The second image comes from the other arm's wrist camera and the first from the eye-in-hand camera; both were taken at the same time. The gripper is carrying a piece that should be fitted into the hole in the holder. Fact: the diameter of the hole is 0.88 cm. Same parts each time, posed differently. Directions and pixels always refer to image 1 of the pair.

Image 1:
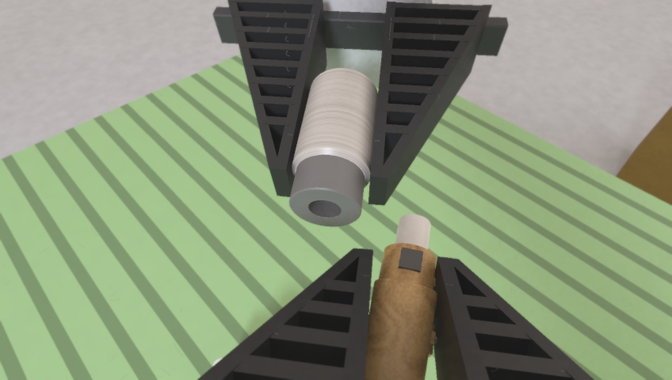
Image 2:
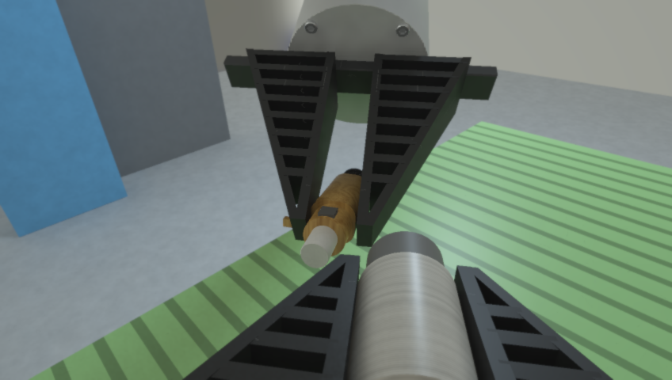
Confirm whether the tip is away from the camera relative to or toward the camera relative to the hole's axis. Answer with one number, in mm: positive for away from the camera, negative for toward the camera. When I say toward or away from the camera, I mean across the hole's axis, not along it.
0.9
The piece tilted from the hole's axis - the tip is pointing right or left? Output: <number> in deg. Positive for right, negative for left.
7
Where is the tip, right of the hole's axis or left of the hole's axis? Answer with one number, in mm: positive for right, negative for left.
23.7
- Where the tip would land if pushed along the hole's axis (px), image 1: [414, 220]
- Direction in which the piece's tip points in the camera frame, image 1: [0.24, -0.82, 0.53]

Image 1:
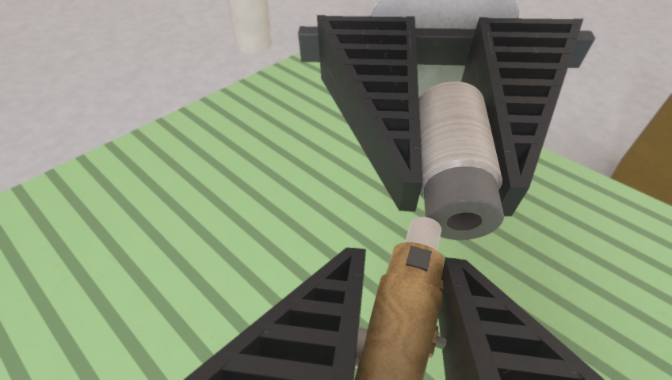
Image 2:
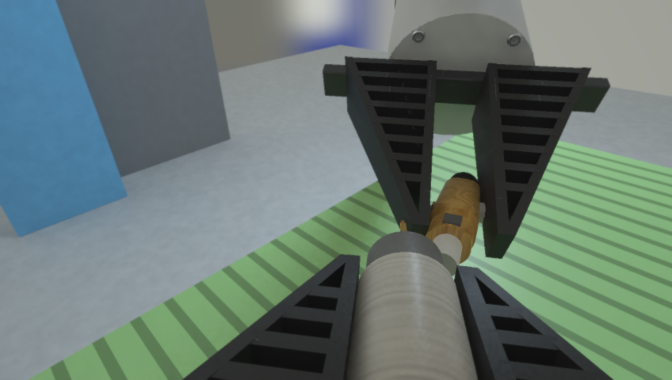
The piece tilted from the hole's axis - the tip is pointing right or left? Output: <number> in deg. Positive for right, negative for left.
14
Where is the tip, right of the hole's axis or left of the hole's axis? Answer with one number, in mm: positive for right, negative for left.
-9.6
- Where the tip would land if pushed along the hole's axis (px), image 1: [425, 221]
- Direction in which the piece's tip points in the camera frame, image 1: [0.33, -0.75, 0.57]

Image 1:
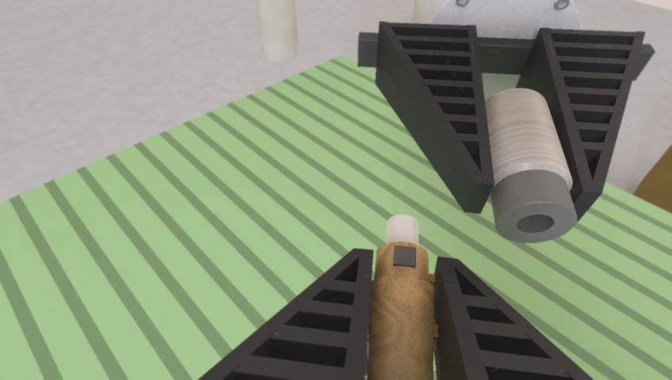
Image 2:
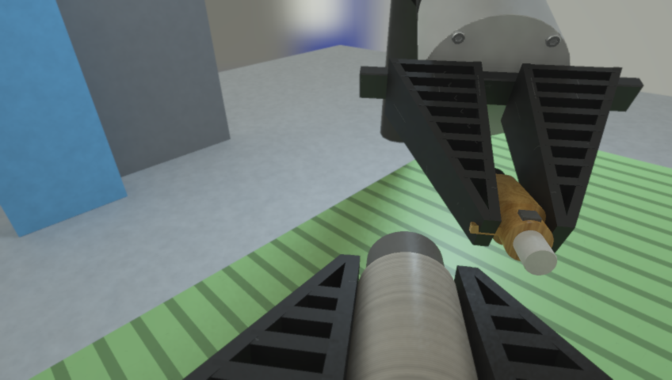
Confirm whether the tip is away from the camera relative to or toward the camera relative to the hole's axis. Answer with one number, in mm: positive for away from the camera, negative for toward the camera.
-11.1
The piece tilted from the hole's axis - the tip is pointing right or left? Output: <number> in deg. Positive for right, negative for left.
0
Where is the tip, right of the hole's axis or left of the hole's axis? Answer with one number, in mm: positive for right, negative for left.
-32.8
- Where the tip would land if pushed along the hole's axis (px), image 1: [403, 210]
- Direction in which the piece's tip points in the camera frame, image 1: [0.13, -0.78, 0.61]

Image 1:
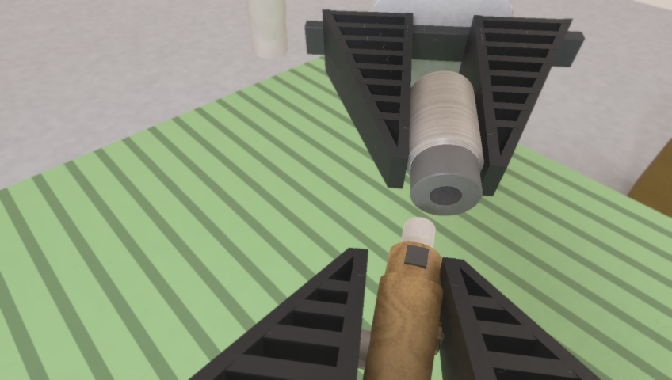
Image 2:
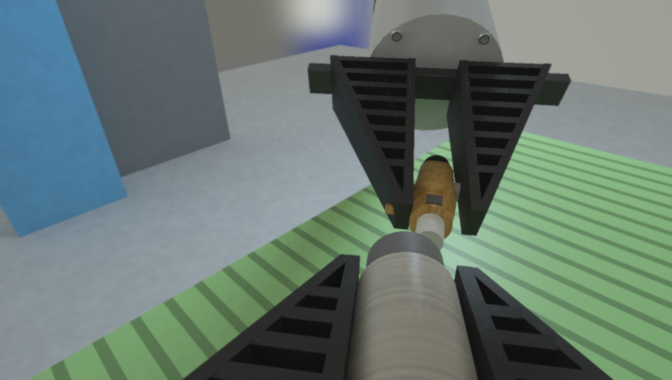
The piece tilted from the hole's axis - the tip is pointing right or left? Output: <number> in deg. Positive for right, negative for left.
7
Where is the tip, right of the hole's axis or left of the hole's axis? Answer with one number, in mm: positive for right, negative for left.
-7.0
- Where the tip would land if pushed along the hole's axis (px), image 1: [419, 194]
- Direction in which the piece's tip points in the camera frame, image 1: [0.27, -0.73, 0.63]

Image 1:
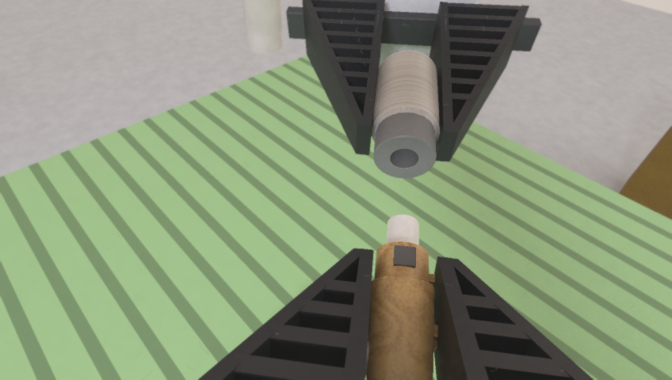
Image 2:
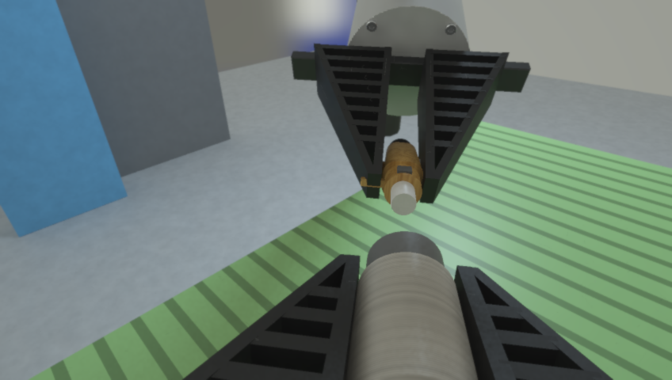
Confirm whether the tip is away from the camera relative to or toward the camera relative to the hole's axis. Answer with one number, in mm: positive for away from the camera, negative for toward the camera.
-3.5
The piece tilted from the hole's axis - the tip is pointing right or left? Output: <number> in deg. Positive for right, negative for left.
0
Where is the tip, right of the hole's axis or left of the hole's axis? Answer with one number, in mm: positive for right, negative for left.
0.2
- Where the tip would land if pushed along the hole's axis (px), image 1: [405, 151]
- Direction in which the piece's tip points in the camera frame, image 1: [0.14, -0.78, 0.61]

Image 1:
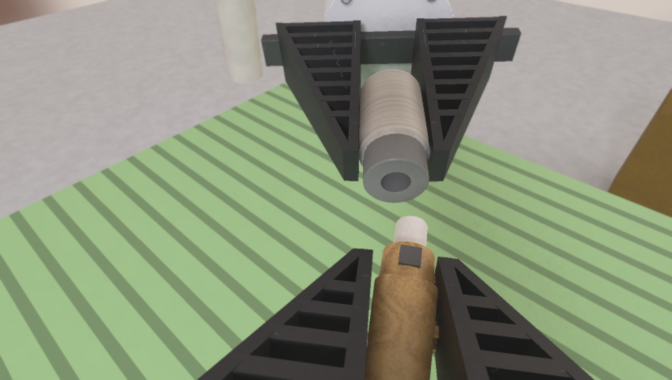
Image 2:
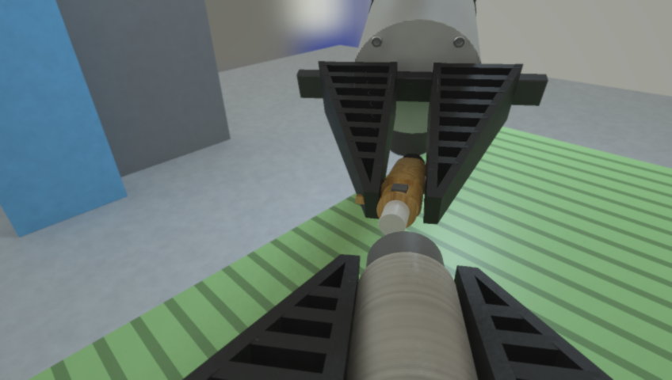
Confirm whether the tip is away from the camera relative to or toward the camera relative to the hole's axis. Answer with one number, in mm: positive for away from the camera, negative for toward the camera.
-0.9
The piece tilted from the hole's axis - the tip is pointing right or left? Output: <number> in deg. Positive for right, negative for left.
9
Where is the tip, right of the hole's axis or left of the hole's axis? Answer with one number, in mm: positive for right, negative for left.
3.5
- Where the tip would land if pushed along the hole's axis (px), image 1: [407, 179]
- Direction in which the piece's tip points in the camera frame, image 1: [0.22, -0.75, 0.63]
